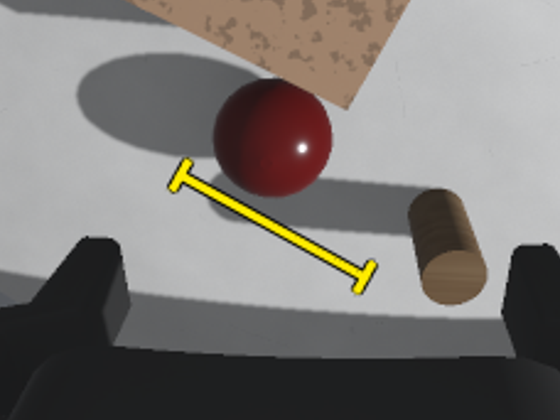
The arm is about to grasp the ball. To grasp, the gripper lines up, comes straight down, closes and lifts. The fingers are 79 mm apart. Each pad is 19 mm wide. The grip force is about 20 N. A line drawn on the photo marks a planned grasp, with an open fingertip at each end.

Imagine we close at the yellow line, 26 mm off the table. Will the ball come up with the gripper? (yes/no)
no
